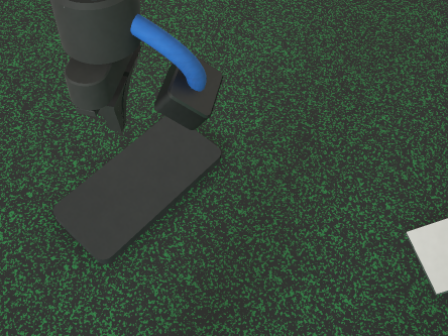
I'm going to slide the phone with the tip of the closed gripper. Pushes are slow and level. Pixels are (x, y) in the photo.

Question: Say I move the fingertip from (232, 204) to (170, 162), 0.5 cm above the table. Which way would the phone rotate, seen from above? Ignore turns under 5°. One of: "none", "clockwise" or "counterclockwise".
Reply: counterclockwise
